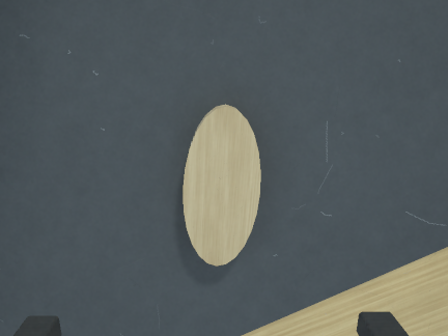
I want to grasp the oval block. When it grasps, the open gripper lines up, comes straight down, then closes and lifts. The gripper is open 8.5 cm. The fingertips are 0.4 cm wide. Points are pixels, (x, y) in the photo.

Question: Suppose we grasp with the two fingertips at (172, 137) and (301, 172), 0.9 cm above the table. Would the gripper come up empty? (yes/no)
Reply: no
